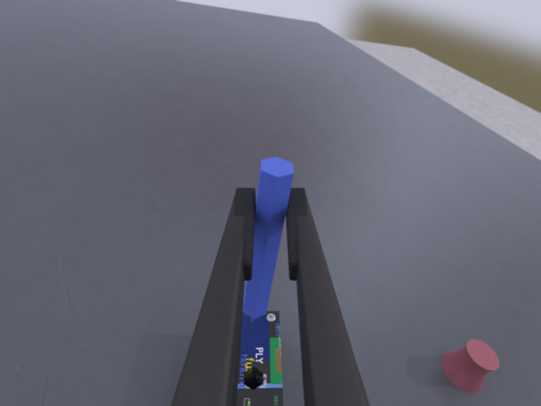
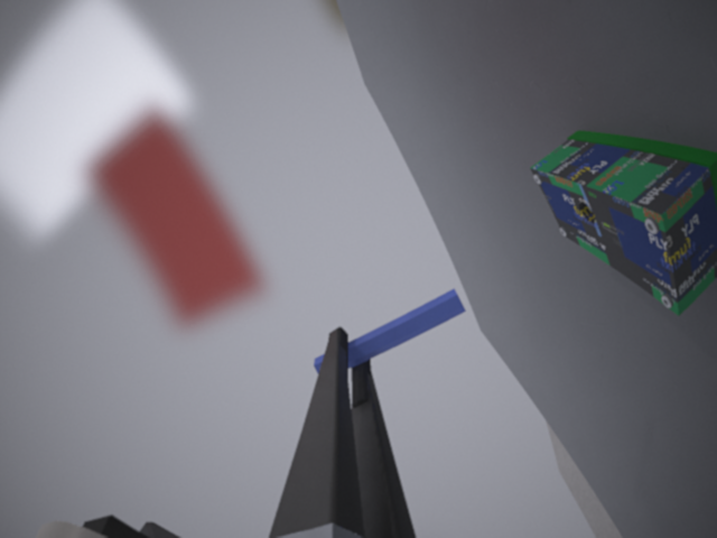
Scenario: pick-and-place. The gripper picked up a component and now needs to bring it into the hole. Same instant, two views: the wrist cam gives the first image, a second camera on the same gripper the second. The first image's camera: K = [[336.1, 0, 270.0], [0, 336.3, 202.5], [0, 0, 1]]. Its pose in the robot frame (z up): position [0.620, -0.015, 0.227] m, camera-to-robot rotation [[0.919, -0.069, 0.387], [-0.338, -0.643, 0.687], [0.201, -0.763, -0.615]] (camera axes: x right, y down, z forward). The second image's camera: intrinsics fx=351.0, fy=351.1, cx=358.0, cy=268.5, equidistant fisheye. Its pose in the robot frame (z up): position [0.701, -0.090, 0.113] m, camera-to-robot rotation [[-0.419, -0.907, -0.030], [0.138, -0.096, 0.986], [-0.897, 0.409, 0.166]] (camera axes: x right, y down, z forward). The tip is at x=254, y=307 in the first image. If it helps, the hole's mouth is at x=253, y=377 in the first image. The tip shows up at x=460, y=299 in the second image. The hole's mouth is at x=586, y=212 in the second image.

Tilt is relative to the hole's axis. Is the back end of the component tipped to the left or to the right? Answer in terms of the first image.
right
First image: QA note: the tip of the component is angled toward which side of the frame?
Left
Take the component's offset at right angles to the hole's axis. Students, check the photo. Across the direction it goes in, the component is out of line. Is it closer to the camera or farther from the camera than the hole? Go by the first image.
Closer
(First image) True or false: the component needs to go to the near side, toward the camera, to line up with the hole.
False
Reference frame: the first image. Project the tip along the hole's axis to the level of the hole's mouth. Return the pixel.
x=258, y=380
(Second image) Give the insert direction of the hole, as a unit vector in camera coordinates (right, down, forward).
[0.79, -0.57, -0.23]
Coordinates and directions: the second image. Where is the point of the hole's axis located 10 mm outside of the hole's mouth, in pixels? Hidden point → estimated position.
x=570, y=224
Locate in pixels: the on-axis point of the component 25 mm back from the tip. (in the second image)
x=408, y=326
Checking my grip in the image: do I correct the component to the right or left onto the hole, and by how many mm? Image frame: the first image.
Left, 2.7 mm
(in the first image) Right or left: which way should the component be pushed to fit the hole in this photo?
It should be pushed to the left.
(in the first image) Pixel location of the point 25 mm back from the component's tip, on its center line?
x=261, y=268
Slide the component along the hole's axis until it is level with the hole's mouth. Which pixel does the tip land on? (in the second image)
x=586, y=207
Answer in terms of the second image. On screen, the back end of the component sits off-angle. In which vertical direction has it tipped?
Up
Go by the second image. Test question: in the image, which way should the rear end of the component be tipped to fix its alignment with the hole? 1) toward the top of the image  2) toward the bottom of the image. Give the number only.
2
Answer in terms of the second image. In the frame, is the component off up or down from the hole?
up
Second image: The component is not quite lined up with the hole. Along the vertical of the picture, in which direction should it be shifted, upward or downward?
Downward
